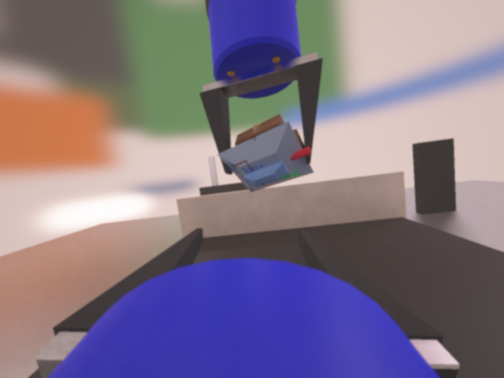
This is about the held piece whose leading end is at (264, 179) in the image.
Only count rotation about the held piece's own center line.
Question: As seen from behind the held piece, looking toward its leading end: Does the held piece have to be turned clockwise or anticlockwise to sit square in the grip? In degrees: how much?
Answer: anticlockwise, 15 deg

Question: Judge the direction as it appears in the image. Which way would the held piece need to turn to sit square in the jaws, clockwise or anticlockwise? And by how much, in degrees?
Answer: clockwise, 15 deg
